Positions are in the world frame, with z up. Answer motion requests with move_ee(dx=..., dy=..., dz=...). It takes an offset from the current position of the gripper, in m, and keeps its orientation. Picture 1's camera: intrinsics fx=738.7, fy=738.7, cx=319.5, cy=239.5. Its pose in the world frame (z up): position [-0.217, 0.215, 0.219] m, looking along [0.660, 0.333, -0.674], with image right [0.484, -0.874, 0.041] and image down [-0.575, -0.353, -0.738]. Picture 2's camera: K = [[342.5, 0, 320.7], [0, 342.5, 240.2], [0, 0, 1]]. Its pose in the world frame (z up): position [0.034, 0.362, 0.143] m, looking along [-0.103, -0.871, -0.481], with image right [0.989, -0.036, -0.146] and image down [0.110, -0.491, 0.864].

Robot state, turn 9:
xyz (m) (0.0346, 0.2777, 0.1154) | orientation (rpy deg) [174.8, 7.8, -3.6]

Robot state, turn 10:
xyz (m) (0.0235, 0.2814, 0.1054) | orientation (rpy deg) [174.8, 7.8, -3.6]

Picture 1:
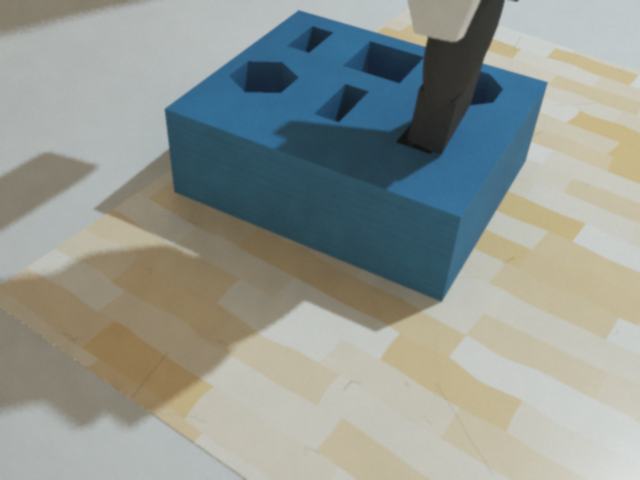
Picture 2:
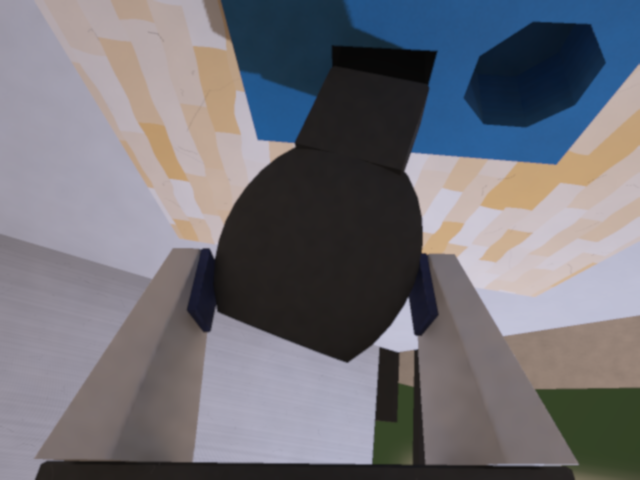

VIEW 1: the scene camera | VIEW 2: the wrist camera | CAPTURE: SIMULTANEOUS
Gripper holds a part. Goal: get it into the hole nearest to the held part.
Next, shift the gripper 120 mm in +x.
move_ee(dx=0.1200, dy=0.0000, dz=0.0000)

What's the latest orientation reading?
[174.8, 7.8, -3.6]

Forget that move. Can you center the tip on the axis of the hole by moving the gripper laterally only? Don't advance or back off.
move_ee(dx=0.0000, dy=0.0044, dz=0.0000)

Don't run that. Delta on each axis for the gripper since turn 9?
(-0.0111, 0.0037, -0.0100)
